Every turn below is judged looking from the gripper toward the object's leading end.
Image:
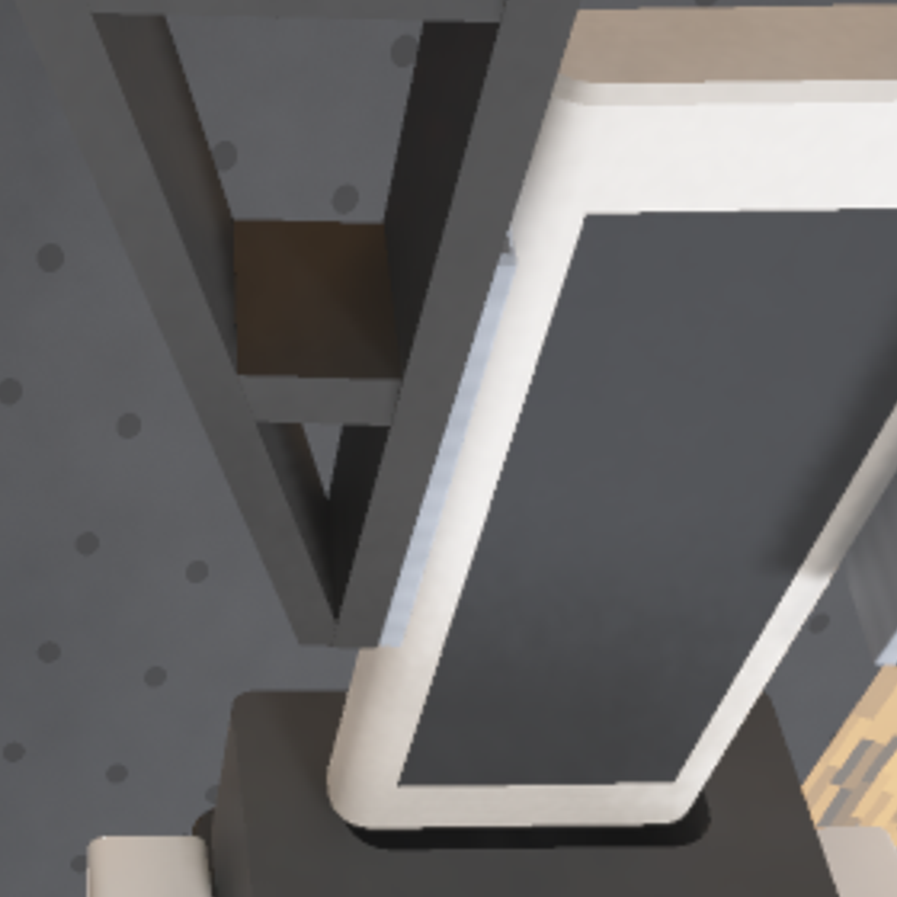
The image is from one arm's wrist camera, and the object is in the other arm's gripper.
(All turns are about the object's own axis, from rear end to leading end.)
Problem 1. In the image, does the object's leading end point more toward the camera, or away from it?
Away
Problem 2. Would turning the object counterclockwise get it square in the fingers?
No
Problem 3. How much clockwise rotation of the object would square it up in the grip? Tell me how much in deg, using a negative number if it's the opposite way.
+3.6
